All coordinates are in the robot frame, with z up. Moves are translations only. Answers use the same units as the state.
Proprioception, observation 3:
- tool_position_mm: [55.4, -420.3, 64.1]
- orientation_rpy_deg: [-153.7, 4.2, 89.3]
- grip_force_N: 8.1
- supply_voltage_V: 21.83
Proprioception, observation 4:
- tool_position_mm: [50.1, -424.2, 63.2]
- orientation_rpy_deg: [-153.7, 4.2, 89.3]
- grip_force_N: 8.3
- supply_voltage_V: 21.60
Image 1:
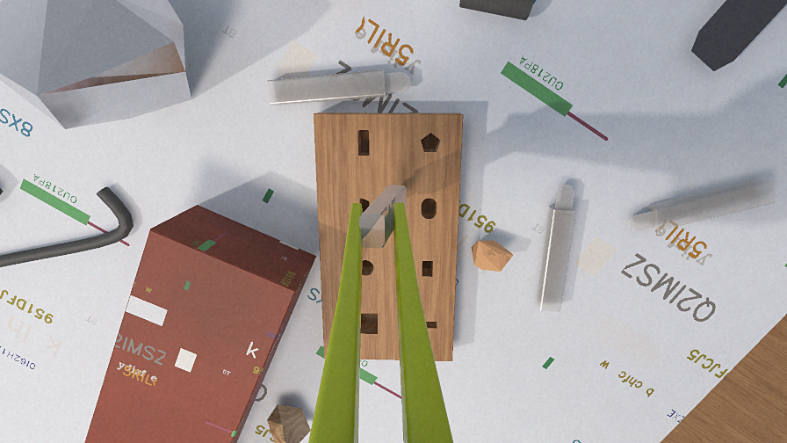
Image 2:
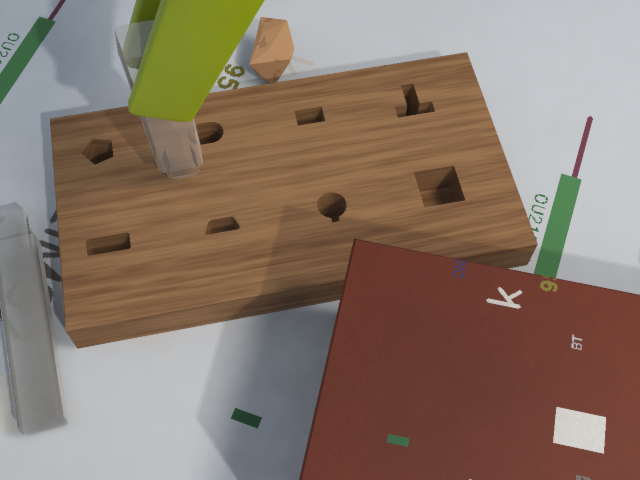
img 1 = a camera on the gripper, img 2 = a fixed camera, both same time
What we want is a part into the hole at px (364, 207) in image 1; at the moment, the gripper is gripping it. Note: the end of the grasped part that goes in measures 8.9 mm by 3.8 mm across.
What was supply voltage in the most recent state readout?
21.60 V
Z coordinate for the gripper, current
63.2 mm
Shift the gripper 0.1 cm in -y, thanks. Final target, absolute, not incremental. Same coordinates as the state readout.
[50.1, -425.2, 63.2]
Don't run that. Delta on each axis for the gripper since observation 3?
[-5.3, -3.9, -0.9]
